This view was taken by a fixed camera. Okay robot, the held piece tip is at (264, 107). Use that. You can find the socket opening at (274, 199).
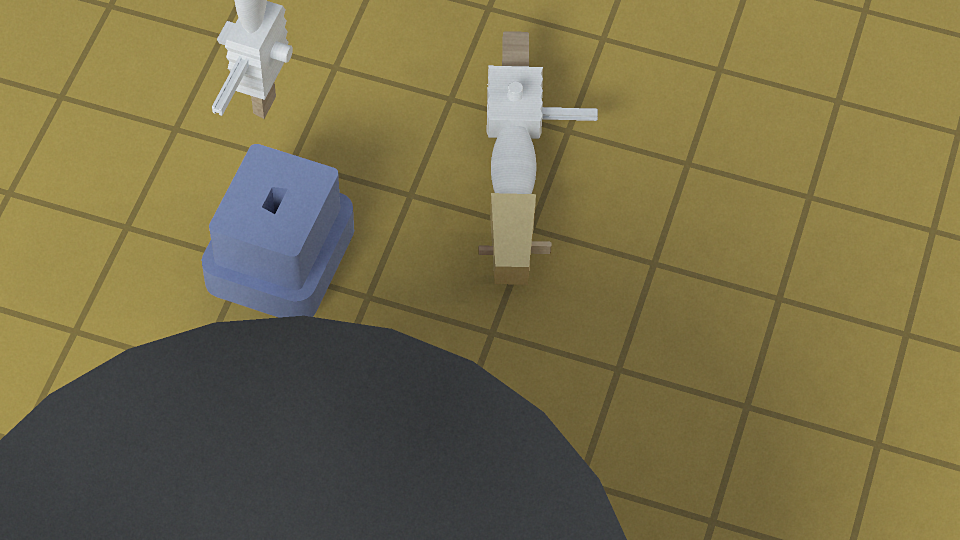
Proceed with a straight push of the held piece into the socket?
Yes. It's lined up and straight, so guide it straight in.
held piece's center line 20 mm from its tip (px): (254, 21)
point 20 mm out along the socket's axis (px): (265, 123)
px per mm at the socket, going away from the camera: 5.3
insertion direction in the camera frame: [-0.02, 0.54, 0.84]
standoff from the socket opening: 23.9 mm
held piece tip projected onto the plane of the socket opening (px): (274, 199)
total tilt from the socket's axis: 0 deg
